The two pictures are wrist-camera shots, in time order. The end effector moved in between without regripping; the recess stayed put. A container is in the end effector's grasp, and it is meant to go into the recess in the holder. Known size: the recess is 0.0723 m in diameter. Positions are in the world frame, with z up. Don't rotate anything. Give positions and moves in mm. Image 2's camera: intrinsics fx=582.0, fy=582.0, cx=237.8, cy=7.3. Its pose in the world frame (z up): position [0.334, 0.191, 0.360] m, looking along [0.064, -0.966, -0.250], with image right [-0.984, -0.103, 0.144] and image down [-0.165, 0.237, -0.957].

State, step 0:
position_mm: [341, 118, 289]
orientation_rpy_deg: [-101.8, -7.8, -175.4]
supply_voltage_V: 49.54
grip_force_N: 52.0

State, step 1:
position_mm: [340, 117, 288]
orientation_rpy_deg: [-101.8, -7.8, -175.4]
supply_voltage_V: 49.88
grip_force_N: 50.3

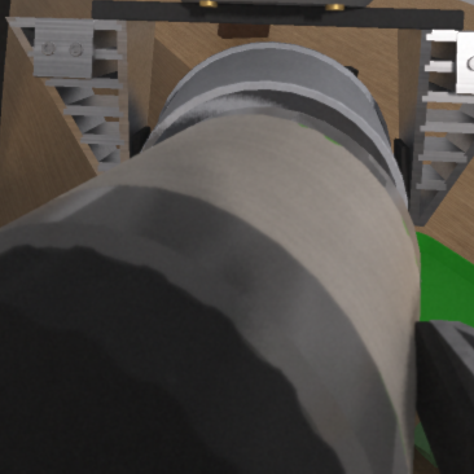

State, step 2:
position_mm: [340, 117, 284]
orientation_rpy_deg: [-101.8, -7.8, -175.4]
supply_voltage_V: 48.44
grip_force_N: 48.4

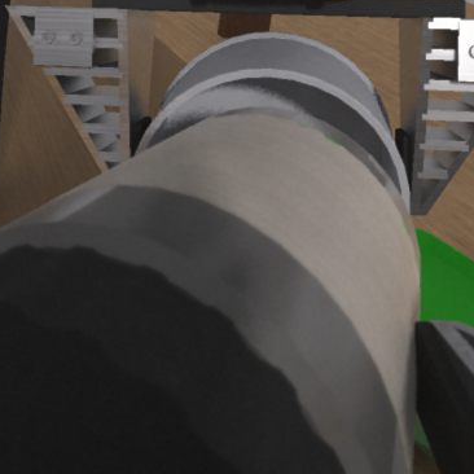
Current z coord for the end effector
284
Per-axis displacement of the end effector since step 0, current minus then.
[-1, -1, -5]
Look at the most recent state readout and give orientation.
[-101.8, -7.8, -175.4]
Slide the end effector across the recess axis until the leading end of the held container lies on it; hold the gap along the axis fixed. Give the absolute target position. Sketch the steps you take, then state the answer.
Now at [340, 117, 284]
Move by [2, 0, -3]
x: 340 + 2 = 342
y: 117 + 0 = 117
z: 284 - 3 = 281
So: [342, 117, 281]
